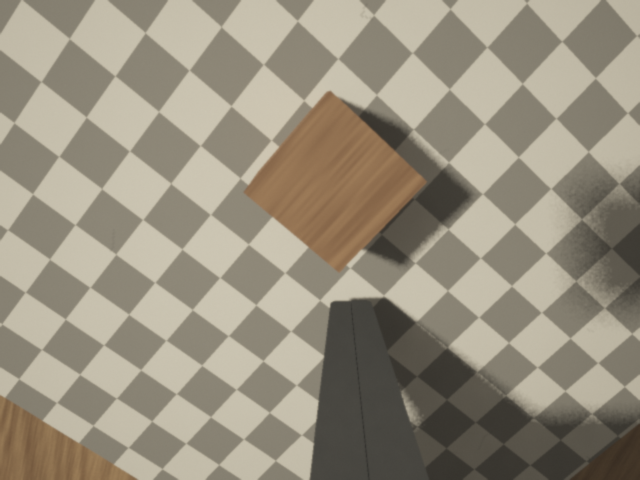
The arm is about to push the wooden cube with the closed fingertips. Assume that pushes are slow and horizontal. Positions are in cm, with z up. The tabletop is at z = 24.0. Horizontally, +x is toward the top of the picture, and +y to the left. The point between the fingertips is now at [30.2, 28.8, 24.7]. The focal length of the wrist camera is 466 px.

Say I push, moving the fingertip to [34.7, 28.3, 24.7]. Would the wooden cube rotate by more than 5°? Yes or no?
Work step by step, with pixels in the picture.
The push goes from [350, 304] to [371, 149].
In the picture, it goes mostly up.
The center of mass is at [332, 176]. Projected to the push's height, it's at [331, 171].
The push's line passes right of the center of mass.
Pushing up, right of the center of mass, turns it counterclockwise.
Answer: Yes
